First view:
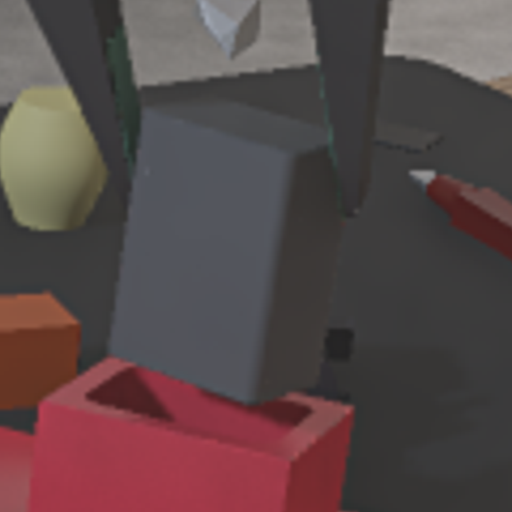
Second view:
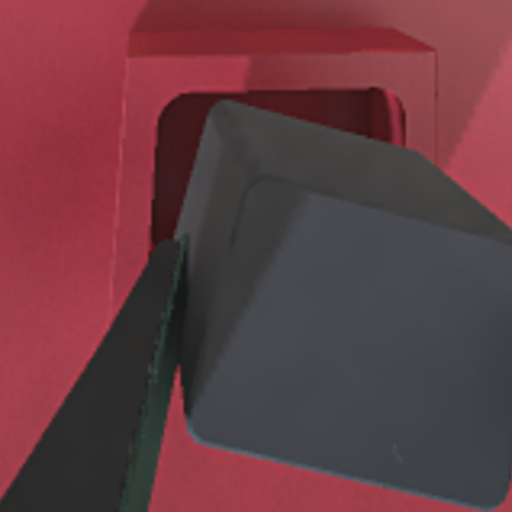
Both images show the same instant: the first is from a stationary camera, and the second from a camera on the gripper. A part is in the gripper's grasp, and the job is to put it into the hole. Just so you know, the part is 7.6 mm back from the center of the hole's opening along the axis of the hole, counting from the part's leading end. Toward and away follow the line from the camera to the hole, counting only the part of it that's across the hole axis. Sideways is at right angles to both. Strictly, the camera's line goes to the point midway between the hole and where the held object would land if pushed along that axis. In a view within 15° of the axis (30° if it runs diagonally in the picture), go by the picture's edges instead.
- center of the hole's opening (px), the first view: (199, 403)
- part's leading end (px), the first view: (212, 370)
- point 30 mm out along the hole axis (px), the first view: (219, 255)
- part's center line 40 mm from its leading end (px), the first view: (243, 169)
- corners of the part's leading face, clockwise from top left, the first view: (106, 354), (174, 335), (318, 385), (251, 406)
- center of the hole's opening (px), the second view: (282, 194)
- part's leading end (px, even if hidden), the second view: (301, 214)
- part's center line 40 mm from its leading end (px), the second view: (356, 309)
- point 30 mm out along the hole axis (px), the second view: (310, 254)
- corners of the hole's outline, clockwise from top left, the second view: (158, 93), (405, 86), (408, 296), (145, 313)
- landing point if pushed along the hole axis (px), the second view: (294, 201)
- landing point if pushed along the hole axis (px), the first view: (207, 407)
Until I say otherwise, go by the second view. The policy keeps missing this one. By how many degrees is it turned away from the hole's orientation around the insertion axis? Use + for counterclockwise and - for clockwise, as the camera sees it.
-15°
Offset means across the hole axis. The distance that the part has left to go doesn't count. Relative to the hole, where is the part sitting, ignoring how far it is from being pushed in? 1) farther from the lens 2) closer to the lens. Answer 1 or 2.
1
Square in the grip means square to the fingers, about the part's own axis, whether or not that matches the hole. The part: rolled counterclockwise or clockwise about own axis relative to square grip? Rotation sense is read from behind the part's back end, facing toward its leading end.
clockwise
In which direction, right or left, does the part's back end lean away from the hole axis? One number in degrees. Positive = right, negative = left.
1
